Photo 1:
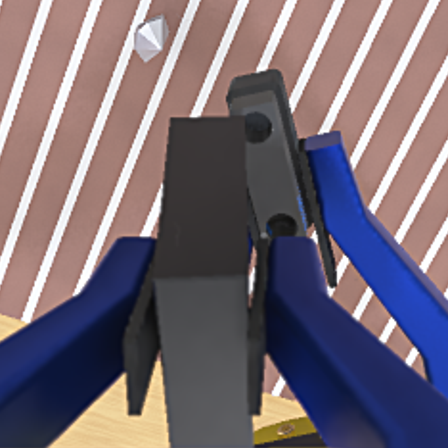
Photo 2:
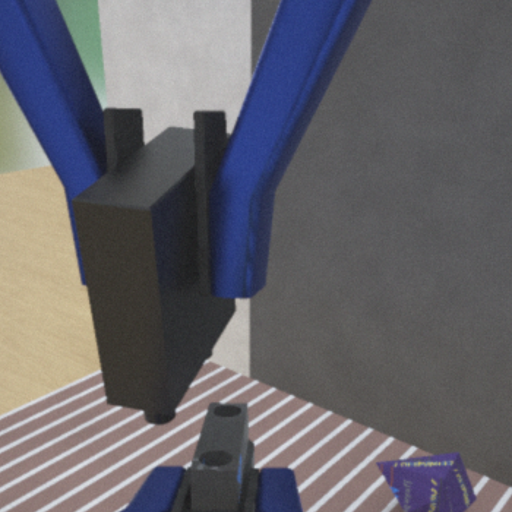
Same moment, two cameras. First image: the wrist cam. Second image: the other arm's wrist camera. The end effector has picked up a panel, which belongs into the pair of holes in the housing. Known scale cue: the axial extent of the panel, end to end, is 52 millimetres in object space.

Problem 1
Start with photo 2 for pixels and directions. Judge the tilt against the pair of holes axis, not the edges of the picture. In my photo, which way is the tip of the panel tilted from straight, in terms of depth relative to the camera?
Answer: Away from the camera

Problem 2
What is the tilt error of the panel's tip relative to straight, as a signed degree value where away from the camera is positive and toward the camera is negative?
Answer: +15°

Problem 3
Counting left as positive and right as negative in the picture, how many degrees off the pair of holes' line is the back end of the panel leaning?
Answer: 2°

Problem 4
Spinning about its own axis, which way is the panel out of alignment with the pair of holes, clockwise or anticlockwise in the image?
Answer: It's out clockwise.

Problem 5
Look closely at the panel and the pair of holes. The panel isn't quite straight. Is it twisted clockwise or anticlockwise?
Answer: clockwise

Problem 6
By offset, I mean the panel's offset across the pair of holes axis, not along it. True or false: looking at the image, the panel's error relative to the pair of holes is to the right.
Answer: False

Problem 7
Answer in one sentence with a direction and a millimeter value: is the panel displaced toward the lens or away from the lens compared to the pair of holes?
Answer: It is displaced 7.5 mm away from the lens.
